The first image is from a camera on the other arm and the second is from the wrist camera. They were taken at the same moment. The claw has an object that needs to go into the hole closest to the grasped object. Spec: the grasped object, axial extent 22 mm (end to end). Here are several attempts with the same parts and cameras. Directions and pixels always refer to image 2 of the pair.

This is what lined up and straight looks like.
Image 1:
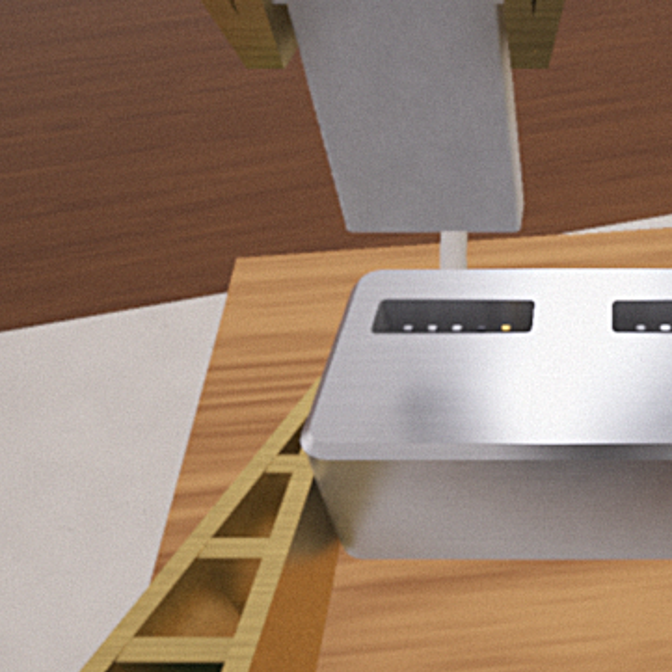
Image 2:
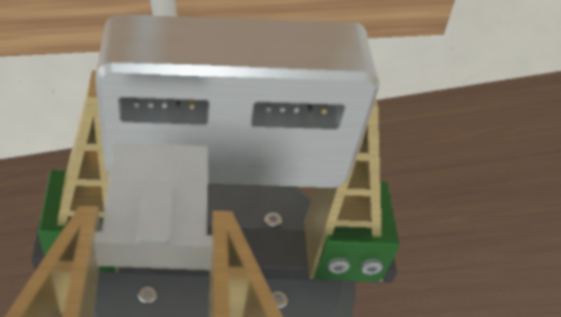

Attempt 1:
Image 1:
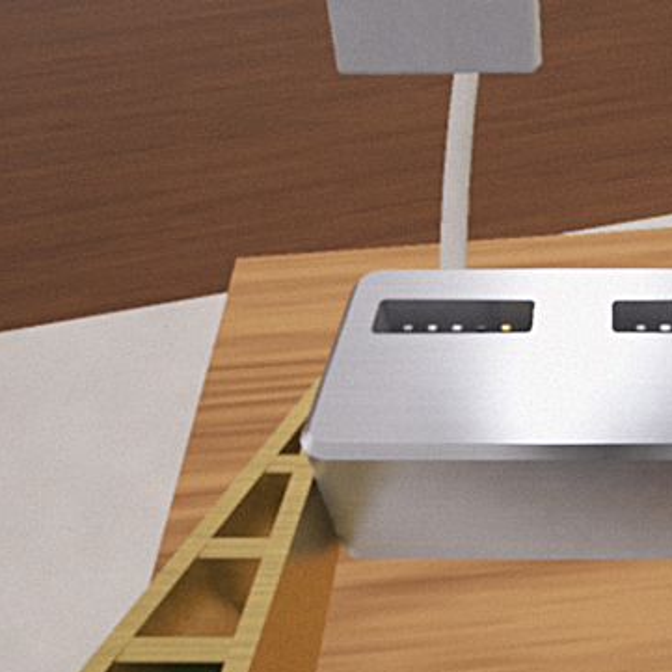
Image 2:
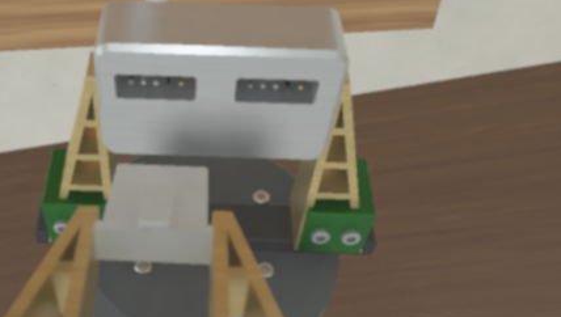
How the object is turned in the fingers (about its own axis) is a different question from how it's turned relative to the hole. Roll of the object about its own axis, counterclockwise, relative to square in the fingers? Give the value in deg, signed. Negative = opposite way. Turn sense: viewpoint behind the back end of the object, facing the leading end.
-0.1
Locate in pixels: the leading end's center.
[162, 177]
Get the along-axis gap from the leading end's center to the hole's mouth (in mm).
25.0 mm

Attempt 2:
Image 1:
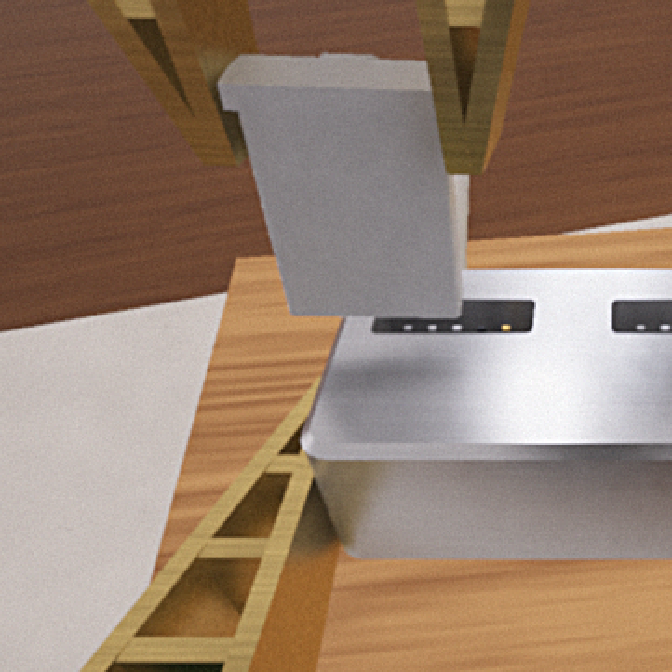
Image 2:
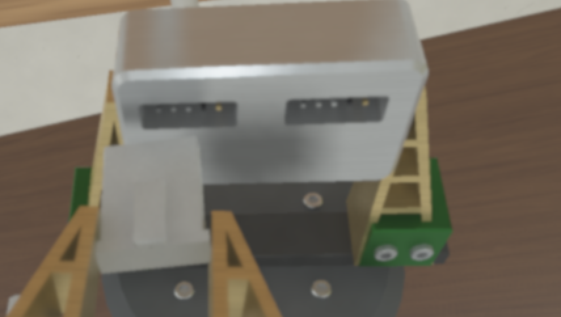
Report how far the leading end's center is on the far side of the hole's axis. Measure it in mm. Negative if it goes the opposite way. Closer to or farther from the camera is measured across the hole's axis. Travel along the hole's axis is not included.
4.1
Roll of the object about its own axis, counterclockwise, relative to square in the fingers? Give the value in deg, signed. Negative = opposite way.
8.4
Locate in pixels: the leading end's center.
[152, 151]
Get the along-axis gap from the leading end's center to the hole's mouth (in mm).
4.3 mm

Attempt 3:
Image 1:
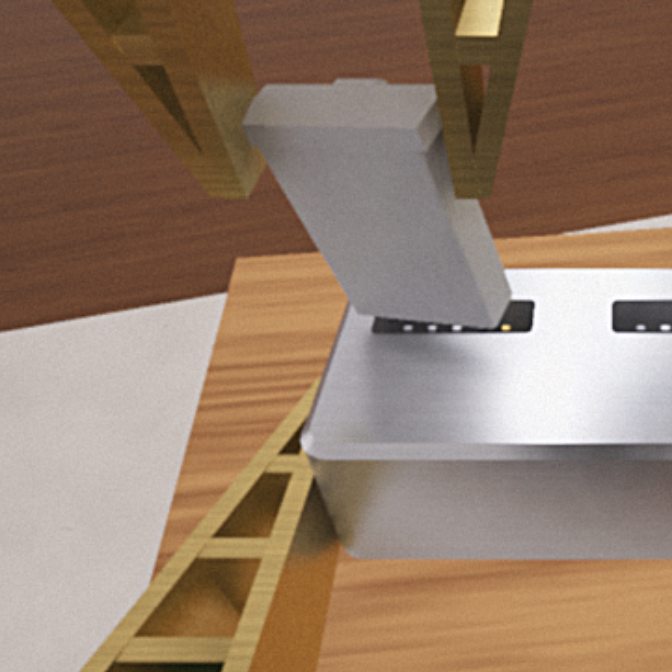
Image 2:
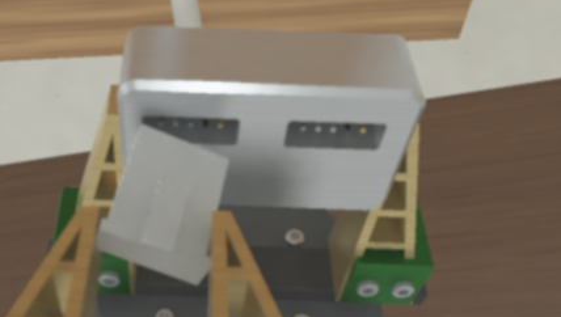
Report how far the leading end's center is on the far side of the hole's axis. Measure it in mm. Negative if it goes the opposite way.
1.7
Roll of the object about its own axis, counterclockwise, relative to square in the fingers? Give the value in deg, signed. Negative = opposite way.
-17.4
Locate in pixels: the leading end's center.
[181, 149]
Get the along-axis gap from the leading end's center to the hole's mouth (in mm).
2.8 mm
